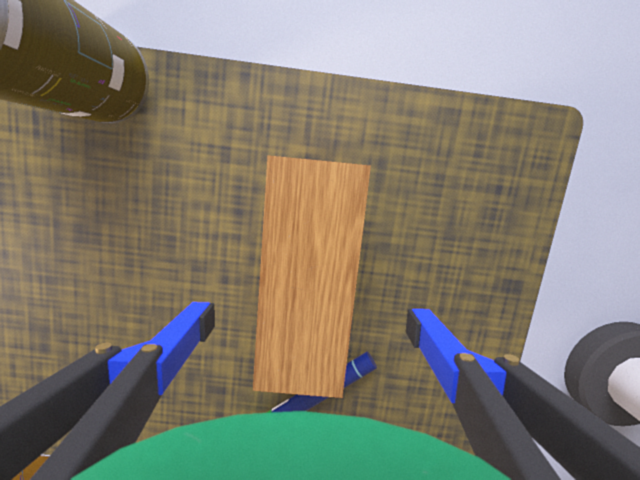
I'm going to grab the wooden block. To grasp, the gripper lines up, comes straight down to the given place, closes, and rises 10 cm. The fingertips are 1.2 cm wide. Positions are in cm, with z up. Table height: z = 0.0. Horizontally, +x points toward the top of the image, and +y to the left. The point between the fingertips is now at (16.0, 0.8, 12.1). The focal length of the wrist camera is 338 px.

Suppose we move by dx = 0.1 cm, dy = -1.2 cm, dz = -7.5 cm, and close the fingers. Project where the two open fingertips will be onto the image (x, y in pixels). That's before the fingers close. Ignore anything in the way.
(264, 267) and (395, 272)

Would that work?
Yes

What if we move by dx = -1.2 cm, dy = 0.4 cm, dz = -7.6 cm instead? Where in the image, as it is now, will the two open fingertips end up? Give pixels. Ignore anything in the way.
(242, 285) and (371, 289)

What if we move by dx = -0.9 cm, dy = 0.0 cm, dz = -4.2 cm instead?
(236, 299) and (387, 304)
